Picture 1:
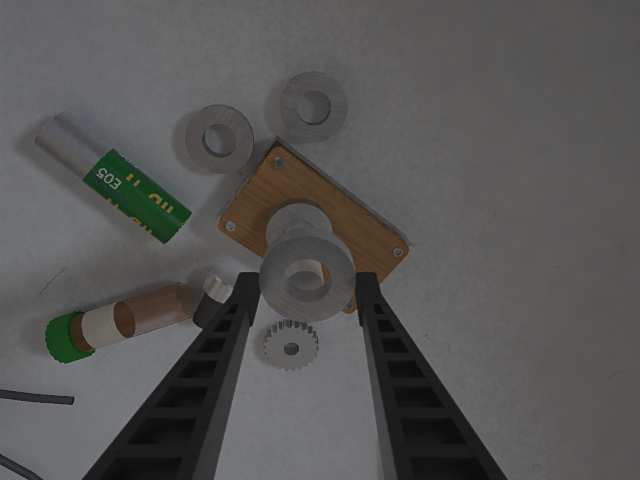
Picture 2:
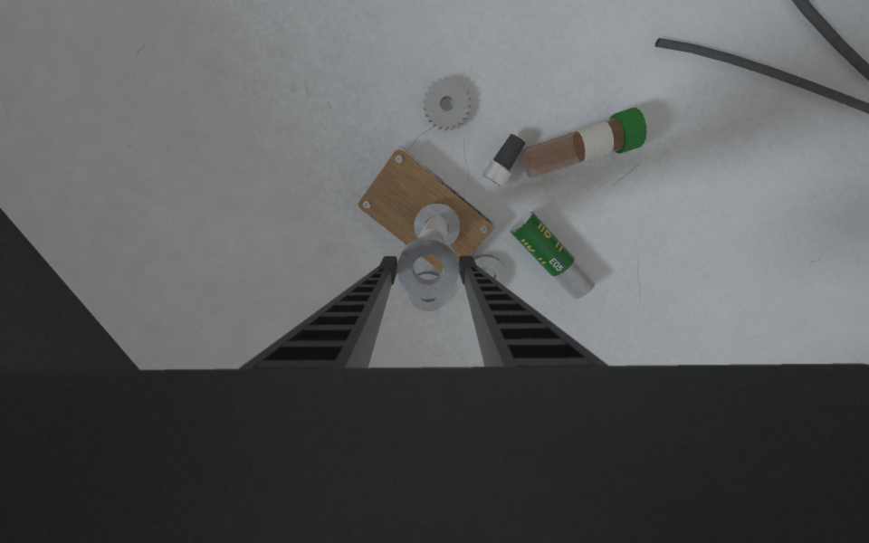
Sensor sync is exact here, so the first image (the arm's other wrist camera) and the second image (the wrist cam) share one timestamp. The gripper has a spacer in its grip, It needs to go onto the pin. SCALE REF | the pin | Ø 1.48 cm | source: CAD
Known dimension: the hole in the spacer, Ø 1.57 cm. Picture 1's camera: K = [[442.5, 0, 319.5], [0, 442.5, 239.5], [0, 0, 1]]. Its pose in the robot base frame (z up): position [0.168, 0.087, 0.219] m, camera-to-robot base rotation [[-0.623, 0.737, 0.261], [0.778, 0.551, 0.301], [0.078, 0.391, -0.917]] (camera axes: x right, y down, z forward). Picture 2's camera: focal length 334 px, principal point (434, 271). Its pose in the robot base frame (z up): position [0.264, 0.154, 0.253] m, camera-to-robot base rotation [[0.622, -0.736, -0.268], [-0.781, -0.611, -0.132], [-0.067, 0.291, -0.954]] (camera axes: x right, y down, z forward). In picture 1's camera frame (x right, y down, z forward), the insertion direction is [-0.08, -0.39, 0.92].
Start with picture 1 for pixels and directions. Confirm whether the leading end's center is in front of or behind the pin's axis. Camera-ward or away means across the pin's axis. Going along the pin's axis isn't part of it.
in front
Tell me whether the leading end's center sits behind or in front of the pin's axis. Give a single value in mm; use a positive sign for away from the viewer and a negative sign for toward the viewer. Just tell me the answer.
-10.8
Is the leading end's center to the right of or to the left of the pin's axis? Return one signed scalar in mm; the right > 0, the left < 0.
1.9
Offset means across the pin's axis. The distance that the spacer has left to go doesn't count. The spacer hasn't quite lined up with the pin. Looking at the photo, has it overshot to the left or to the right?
It has overshot to the right.
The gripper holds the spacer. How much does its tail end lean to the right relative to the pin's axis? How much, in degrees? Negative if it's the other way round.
-4
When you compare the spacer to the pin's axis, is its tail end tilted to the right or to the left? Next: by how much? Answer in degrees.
4 deg left
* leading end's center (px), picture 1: (308, 269)
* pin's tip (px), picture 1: (304, 288)
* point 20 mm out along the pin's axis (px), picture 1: (307, 319)
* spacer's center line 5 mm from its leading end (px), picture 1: (307, 276)
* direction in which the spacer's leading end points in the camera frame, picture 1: [0.00, -0.38, 0.92]
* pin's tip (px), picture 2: (431, 242)
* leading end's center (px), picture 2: (428, 265)
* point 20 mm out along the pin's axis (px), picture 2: (427, 251)
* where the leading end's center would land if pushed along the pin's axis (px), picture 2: (429, 262)
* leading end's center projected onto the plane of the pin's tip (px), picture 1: (307, 261)
